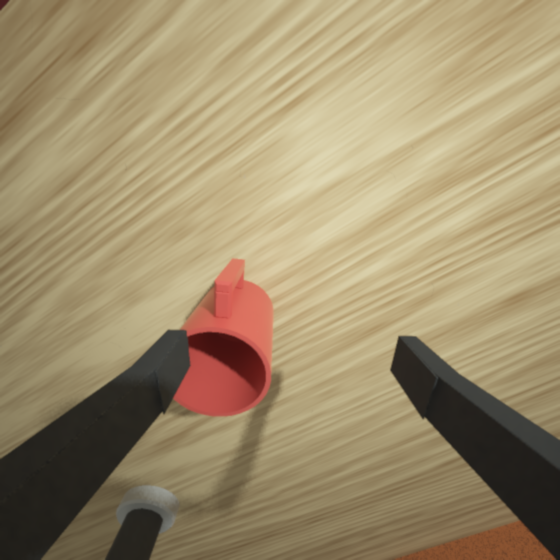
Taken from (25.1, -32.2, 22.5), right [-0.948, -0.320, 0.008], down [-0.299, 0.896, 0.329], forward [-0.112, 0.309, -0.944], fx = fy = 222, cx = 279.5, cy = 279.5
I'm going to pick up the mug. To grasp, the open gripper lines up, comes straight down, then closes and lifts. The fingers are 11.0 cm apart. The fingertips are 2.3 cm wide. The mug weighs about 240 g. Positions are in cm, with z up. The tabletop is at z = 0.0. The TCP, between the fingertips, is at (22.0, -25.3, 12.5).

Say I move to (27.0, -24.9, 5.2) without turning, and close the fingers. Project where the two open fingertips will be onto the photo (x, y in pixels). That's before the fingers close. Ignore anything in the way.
(162, 281) and (295, 285)

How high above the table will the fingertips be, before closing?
5.2 cm

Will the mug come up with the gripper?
Yes.

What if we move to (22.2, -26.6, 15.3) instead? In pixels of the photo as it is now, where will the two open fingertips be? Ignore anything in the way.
(163, 365) and (438, 371)

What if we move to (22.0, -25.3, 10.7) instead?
(201, 329) and (380, 334)

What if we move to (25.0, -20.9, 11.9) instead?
(131, 386) and (312, 390)

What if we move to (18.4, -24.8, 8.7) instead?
(258, 333) and (409, 337)
